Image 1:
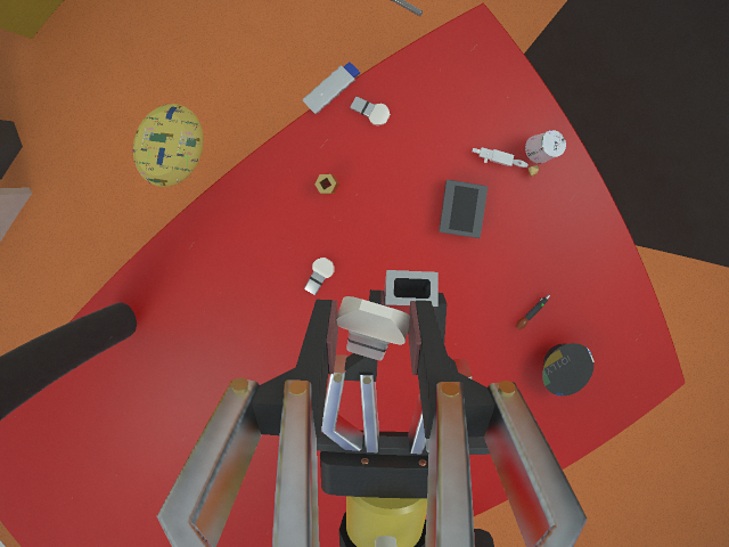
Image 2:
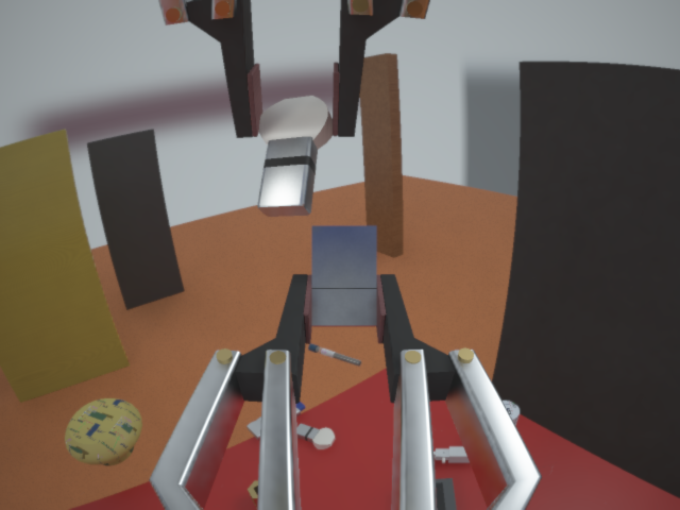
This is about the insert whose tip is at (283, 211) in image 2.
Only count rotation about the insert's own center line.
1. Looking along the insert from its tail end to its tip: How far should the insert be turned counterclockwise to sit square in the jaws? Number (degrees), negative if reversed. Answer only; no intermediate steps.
+15.6
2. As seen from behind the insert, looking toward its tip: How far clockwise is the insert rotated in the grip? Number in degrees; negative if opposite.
+15.6
